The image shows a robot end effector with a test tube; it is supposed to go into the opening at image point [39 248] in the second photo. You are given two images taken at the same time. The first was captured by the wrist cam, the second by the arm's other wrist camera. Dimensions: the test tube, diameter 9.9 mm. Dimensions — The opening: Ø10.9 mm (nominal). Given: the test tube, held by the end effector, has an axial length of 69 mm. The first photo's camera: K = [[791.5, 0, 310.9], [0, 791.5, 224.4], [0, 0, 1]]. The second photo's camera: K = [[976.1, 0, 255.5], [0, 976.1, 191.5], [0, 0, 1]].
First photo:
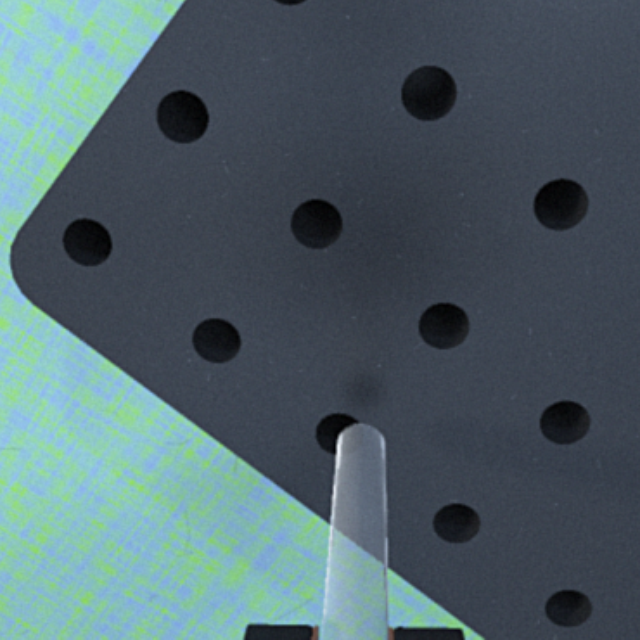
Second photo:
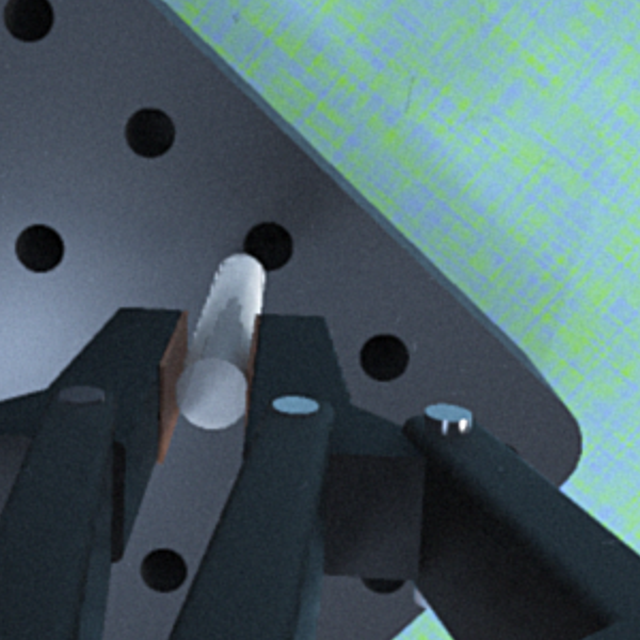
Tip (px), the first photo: (361, 442)
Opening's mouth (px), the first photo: (564, 422)
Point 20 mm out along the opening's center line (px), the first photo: (588, 477)
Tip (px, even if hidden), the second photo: (240, 277)
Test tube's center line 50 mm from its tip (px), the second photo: (222, 350)
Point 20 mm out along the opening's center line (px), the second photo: (13, 268)
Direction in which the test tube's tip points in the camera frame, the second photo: [0.04, -0.14, 0.99]
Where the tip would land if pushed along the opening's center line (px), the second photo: (243, 266)
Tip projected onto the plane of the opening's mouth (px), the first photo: (362, 416)
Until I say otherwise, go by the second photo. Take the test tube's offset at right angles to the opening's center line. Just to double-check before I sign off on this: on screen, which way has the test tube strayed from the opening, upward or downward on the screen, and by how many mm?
Downward, 3.5 mm
